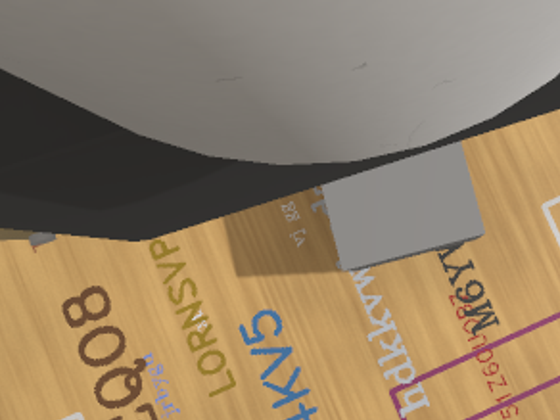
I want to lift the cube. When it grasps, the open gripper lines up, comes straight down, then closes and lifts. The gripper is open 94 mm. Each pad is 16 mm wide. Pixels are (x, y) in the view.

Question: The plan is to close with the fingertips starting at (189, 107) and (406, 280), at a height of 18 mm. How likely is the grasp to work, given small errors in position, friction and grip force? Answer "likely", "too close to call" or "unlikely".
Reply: unlikely
